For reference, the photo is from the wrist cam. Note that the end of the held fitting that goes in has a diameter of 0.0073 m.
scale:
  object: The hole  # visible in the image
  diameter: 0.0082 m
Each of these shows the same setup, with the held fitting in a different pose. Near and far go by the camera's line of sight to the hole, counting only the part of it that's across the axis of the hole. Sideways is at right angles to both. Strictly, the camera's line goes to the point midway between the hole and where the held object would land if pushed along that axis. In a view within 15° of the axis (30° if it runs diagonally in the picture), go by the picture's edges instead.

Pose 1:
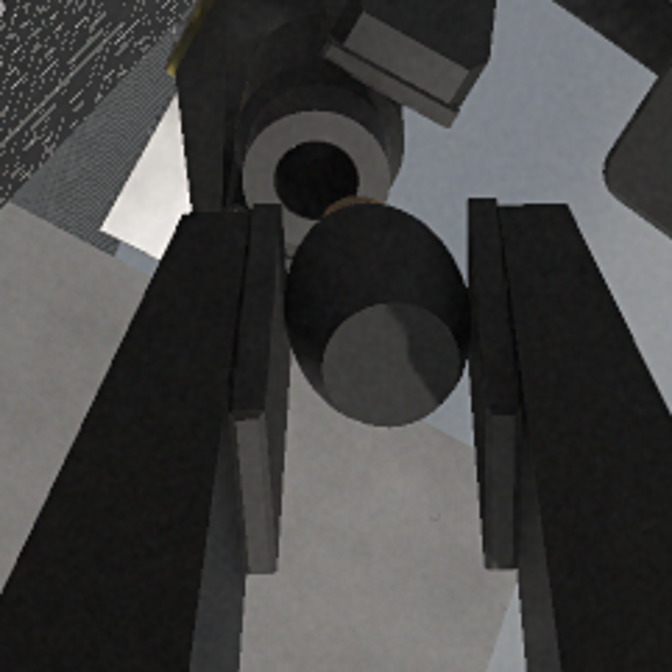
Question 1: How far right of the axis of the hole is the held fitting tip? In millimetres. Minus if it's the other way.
4.1

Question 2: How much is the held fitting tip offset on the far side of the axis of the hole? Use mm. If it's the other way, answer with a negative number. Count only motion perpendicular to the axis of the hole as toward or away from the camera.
-0.6
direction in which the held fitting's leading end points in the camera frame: [-0.08, -0.36, 0.93]

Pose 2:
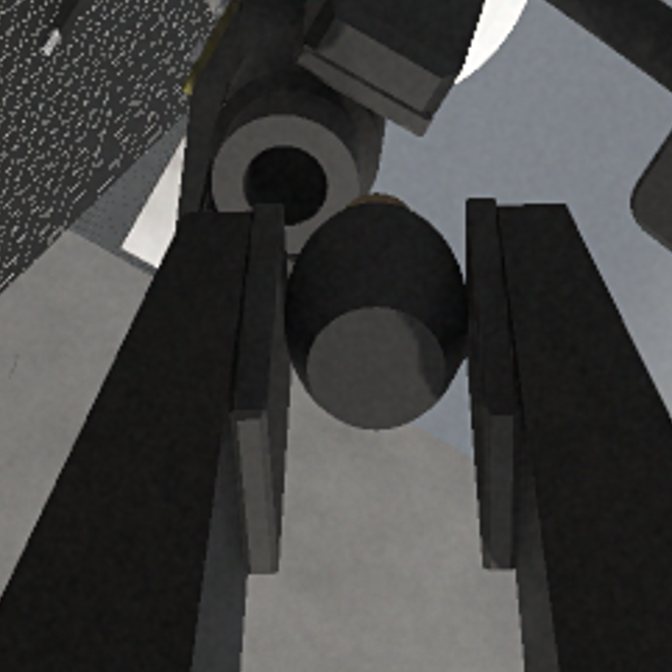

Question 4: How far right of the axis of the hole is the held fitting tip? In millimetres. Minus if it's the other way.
9.3

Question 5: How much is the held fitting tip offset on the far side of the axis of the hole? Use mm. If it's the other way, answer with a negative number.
-2.6
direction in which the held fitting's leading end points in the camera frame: [0.02, -0.39, 0.92]

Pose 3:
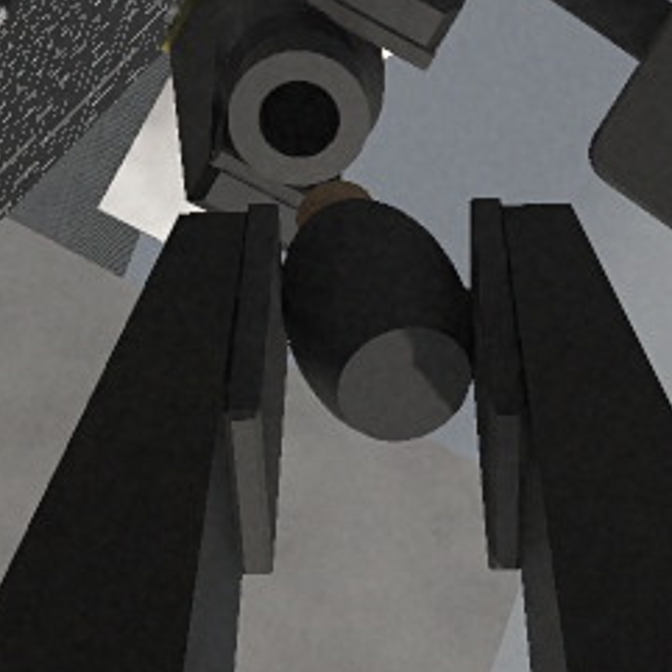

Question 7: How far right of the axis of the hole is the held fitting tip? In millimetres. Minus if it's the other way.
4.3

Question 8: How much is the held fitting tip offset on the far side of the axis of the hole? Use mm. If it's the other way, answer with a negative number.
0.7
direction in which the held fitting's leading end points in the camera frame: [-0.19, -0.48, 0.85]

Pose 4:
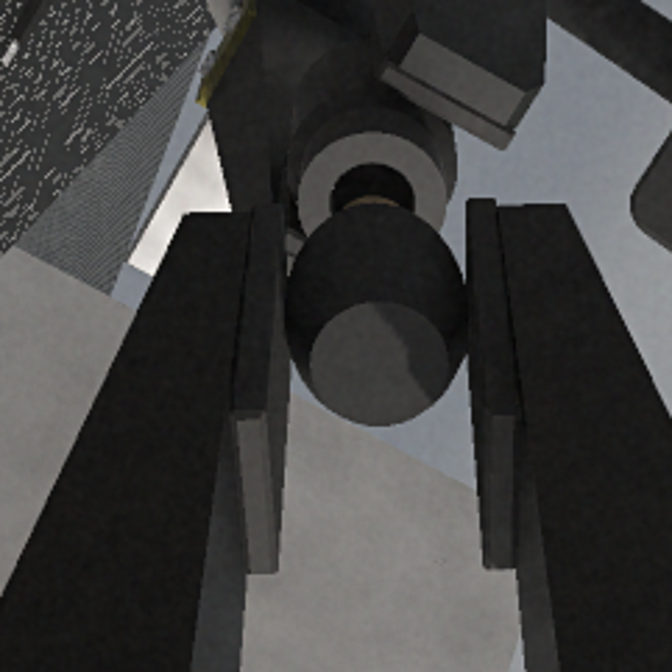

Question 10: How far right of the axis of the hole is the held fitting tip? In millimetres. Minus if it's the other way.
0.0

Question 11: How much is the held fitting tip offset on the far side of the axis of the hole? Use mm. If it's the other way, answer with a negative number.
-1.5
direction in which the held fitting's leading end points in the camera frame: [0.00, -0.36, 0.93]

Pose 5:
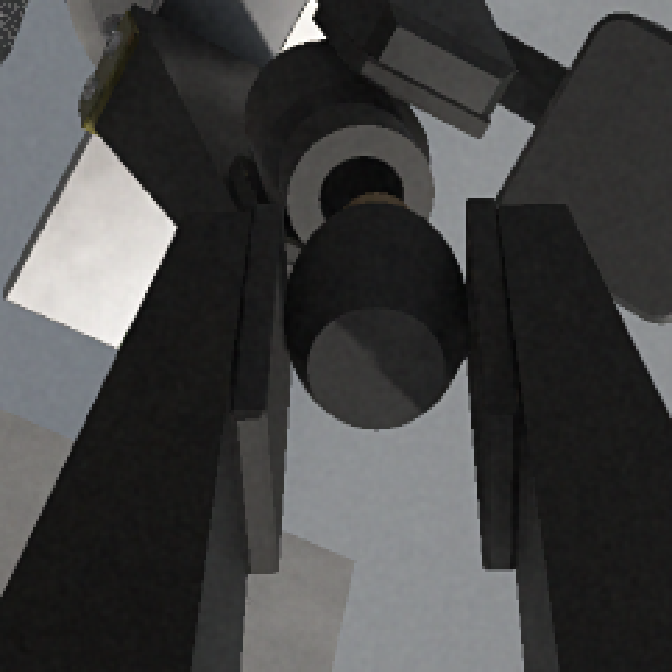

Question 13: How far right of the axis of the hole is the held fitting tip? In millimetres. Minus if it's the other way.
0.0

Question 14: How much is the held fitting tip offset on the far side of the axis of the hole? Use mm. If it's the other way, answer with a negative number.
-1.3
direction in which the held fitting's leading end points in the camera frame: [0.02, -0.39, 0.92]
